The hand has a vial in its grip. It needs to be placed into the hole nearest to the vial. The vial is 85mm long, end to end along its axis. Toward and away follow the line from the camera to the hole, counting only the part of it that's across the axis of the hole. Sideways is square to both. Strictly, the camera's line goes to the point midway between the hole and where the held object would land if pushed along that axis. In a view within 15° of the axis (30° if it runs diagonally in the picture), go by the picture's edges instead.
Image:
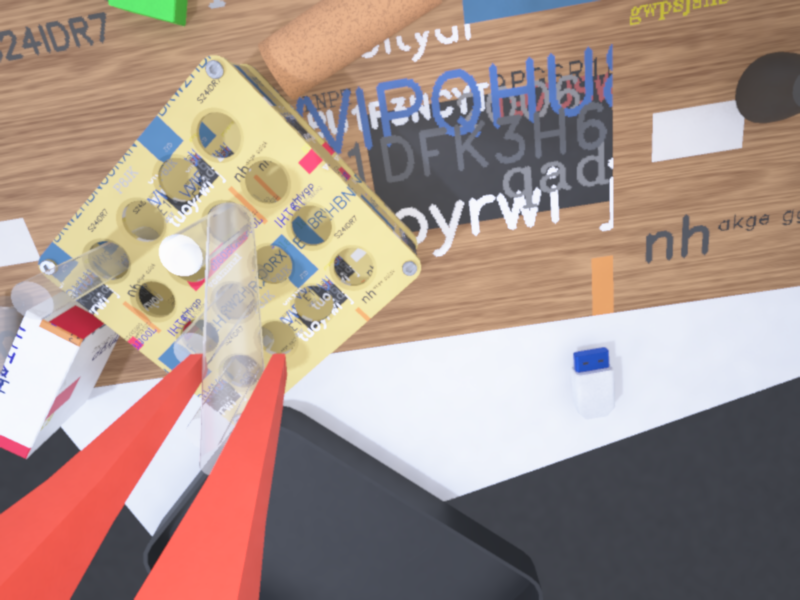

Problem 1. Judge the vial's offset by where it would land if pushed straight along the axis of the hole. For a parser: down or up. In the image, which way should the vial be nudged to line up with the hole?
up
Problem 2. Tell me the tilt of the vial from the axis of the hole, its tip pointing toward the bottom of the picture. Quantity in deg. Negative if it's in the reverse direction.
-28.3
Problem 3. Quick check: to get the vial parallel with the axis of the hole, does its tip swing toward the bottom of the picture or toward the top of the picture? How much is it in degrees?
28.3° down
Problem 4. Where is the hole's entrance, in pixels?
[265, 182]
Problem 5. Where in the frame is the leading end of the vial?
[231, 219]
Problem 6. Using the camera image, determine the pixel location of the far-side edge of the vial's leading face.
[215, 228]
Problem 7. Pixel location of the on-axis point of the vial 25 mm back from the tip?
[232, 270]
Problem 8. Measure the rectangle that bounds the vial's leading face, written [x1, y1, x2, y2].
[210, 202, 251, 235]
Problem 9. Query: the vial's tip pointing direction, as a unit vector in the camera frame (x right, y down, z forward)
[-0.24, -0.70, 0.67]
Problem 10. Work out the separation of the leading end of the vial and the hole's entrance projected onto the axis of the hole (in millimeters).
47
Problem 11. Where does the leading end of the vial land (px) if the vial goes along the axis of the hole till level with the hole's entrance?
[266, 195]
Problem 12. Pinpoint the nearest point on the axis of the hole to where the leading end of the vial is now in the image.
[228, 203]
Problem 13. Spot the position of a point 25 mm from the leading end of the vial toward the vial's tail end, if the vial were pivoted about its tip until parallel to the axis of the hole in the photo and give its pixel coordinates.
[202, 238]
